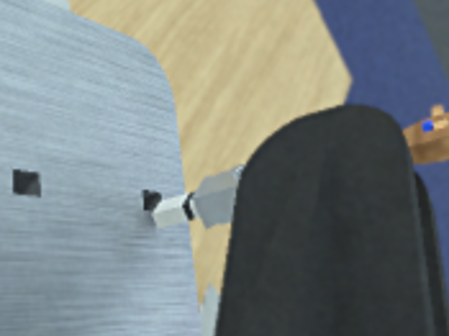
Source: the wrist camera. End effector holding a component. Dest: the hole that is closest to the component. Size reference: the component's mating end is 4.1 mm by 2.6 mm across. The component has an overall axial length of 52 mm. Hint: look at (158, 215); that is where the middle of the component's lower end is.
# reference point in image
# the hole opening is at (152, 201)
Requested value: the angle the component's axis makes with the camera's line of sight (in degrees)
64.3°

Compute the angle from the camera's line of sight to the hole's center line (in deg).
55.5°

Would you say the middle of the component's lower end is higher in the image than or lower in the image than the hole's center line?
lower

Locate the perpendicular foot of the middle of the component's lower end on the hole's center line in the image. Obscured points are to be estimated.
(155, 200)

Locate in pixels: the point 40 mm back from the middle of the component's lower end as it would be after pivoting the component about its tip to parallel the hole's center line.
(404, 148)

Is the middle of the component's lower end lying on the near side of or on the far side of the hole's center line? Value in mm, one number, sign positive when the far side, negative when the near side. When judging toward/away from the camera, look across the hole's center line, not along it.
0.0

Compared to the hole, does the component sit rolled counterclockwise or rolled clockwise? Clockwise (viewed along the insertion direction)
counterclockwise

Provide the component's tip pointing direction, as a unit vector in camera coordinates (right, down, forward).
[-0.94, 0.29, 0.20]

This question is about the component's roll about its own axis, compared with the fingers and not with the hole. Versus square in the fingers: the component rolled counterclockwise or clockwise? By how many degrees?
Hard to tell from this view: probably between 28.0° clockwise and 11.0° counterclockwise. I'd look again from closer, or from another side.

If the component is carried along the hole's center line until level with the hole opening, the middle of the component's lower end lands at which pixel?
(156, 215)

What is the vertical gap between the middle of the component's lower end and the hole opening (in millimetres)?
0.5 mm

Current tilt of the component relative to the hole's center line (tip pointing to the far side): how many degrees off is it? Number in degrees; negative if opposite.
-8.6

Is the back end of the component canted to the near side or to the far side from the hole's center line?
far side

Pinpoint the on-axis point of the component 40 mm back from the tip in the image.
(413, 144)

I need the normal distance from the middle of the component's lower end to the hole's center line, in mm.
2.3 mm

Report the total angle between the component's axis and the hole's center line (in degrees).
8.6°
